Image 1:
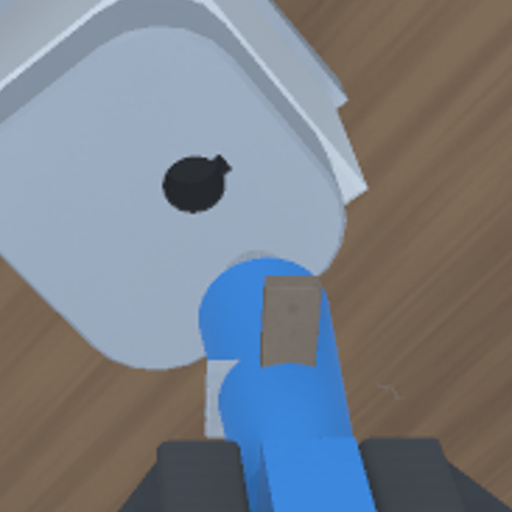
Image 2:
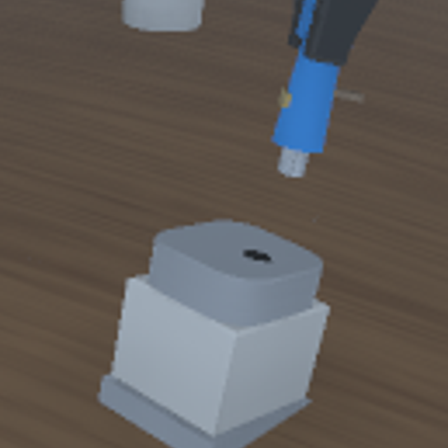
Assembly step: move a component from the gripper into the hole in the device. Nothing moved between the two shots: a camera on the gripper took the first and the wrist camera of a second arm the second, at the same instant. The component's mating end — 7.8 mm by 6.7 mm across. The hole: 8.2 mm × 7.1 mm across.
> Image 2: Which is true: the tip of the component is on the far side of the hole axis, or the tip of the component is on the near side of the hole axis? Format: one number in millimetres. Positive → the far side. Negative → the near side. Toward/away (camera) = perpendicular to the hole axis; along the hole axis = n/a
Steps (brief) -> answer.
Image 2: tip at (290, 172), hole at (257, 255)
Image 1: tip at (255, 276), hole at (194, 185)
Let g be the gap along the axis, d the offset away from image 2's camera, and s the offset to the right in image 2
s ≈ 3.4 mm
In image 2 it looks 22.7 mm out along the axis: 0.95 g + 0.33 d = 22.7
In image 1 it looks 4.8 mm across the axis (right is positive): -0.9 d + 0.44 s = 4.8
Solving: g = 25.2 mm, d = -3.7 mm
Final answer: -3.7
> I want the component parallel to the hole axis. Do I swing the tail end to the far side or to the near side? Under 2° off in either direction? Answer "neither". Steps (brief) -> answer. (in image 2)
If it were straight, the component would be seen about 76° from end-on
It's seen about 76° from end-on
Its tail end leans 76 - 76 = 0°
Final answer: neither
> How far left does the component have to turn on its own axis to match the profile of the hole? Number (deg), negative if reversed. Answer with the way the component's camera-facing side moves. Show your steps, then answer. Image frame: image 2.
Across its tip, its midline runs from (278, 170) to (302, 174)
Matched to the hole, that would run from (282, 173) to (297, 172)
So it's rolled about 40° left
Final answer: -40
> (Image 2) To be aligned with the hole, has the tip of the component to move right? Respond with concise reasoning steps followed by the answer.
Tip at (290, 172), hole at (257, 255)
Gap along the axis ≈ 25.3 mm
Pushed straight in, it lands at (268, 263)
Its miss has a component of 12.7 px right
Scale that way ≈ 3.77 px/mm
Offset = 12.7 / 3.77 = 3.4 mm
Final answer: no
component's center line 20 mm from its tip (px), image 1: (279, 391)
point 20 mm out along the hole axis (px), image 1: (206, 269)
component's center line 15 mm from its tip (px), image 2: (304, 117)
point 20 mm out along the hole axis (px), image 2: (273, 185)
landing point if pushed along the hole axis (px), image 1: (232, 168)
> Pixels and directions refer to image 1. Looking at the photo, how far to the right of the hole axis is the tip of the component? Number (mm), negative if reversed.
+4.9
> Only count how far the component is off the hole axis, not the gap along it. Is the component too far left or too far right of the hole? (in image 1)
right
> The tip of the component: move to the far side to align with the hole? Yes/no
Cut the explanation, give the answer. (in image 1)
yes
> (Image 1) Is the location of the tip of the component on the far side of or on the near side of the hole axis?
near side
